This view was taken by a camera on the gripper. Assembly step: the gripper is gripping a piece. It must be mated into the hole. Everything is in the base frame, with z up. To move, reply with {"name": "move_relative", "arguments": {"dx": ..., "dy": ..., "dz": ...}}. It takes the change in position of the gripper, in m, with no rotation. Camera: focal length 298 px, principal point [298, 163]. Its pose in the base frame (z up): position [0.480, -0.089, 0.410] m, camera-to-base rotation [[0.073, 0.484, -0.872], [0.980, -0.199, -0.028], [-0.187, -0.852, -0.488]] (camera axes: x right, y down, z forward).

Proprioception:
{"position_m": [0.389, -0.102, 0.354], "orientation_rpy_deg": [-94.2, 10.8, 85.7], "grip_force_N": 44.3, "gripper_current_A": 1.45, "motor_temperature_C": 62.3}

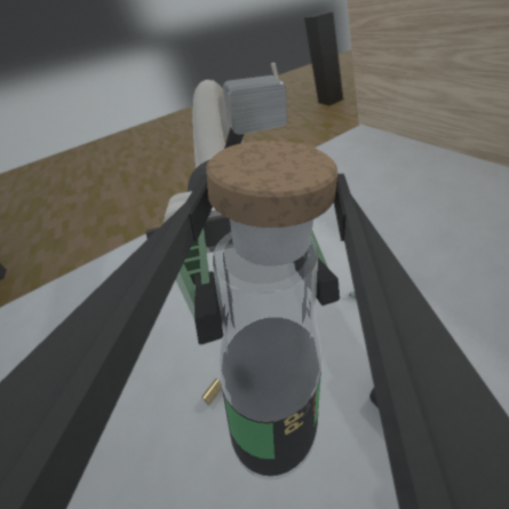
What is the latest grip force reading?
44.3 N
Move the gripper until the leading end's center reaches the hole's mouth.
{"name": "move_relative", "arguments": {"dx": 0.002, "dy": -0.003, "dz": -0.003}}
